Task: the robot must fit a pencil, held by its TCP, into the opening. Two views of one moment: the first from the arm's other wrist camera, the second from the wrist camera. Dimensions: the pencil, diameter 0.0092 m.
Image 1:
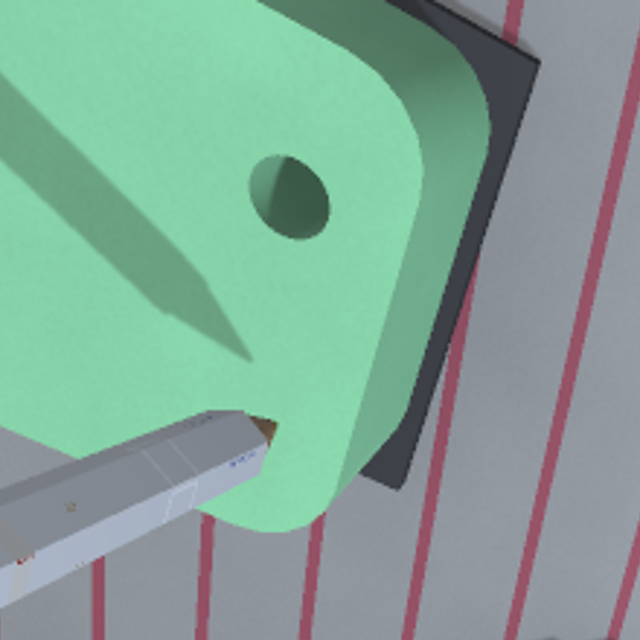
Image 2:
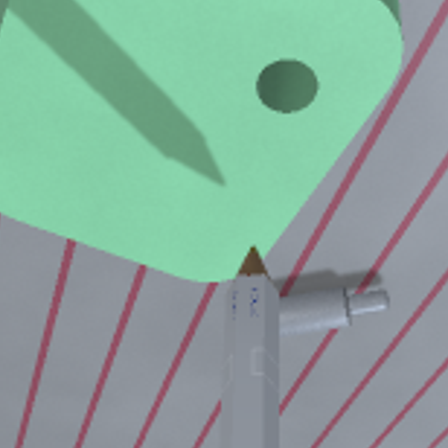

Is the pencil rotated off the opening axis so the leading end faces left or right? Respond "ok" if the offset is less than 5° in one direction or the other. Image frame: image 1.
ok
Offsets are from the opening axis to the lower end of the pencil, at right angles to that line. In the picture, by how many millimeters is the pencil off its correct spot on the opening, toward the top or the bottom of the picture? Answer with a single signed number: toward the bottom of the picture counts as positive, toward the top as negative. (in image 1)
+26 mm
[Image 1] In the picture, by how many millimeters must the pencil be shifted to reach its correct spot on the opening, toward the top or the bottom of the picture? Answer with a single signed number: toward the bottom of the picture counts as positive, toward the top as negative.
-26 mm
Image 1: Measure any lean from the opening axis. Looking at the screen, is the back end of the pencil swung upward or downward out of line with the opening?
upward
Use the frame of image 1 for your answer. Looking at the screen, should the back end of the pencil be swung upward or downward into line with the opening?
downward
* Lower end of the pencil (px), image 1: (274, 424)
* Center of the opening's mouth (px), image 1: (289, 198)
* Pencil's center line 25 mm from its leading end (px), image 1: (181, 465)
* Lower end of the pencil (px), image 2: (253, 247)
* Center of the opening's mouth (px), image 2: (287, 86)
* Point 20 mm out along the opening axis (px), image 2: (288, 178)
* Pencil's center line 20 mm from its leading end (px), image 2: (251, 323)
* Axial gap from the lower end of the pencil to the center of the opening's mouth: 9 mm
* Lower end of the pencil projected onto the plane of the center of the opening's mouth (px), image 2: (253, 209)
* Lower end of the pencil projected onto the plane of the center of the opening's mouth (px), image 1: (300, 401)
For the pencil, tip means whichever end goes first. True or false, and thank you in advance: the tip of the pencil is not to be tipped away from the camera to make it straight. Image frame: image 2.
True
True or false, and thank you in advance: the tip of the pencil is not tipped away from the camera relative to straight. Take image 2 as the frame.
False
